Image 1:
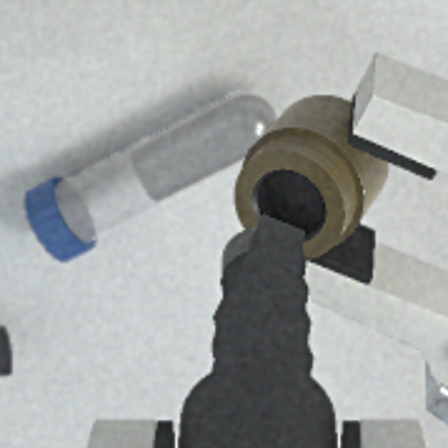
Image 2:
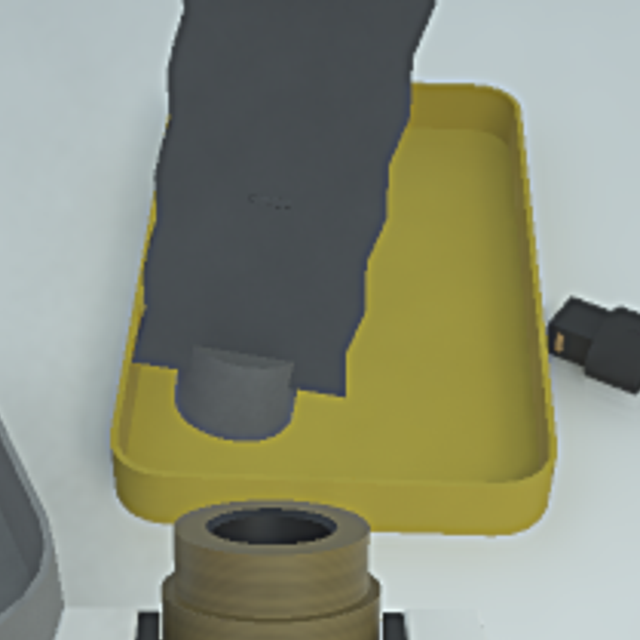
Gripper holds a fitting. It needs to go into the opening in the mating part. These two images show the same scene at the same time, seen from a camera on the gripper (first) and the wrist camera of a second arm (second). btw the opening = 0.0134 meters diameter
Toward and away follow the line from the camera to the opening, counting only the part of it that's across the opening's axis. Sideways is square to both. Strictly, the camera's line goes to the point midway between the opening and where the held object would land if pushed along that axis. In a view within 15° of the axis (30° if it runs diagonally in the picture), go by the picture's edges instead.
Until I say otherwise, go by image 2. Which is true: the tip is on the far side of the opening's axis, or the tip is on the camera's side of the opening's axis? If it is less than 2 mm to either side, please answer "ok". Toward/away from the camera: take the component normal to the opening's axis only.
ok
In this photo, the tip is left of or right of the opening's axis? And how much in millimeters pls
4.3 mm left
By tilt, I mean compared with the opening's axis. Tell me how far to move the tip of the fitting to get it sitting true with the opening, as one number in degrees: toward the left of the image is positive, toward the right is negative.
-9°
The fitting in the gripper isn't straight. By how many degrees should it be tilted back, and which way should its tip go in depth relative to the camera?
20°, tip toward the camera
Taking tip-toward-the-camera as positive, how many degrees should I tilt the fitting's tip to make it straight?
20 degrees
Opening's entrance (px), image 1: (288, 206)
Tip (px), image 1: (257, 259)
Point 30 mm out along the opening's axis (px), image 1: (227, 283)
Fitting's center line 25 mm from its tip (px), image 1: (257, 332)
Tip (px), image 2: (232, 409)
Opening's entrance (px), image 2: (271, 525)
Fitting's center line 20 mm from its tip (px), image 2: (262, 237)
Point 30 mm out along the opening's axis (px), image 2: (273, 249)
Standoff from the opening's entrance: 13.3 mm
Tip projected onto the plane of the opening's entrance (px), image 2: (233, 527)
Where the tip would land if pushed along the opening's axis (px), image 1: (283, 226)
